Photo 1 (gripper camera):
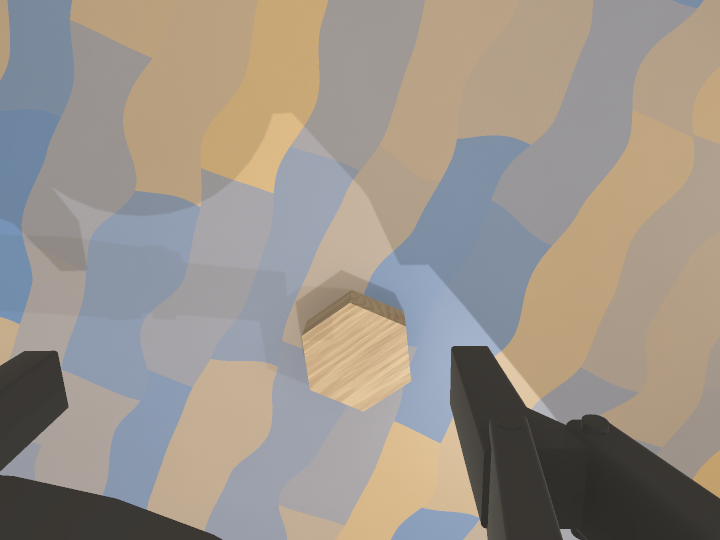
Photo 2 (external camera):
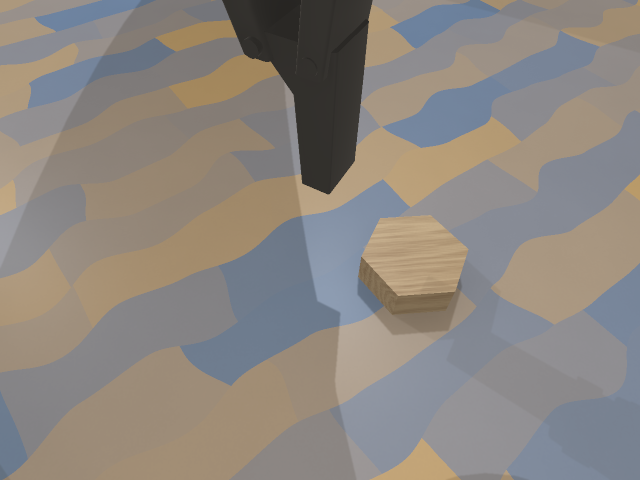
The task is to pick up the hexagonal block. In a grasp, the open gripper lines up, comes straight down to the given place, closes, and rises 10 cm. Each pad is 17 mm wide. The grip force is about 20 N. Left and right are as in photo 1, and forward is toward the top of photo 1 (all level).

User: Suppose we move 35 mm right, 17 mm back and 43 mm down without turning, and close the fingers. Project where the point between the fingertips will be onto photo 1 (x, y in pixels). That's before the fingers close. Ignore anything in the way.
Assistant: [383, 363]

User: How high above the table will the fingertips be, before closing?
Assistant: 4 mm

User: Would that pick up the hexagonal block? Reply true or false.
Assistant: true

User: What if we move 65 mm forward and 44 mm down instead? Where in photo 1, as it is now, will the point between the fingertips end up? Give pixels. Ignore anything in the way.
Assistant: [274, 118]

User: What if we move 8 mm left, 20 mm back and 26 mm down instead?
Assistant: [251, 395]

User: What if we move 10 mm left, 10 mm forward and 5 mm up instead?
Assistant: [209, 351]

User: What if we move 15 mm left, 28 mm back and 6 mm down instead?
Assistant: [213, 455]

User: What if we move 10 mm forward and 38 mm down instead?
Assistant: [278, 294]

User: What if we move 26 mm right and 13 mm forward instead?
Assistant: [354, 334]
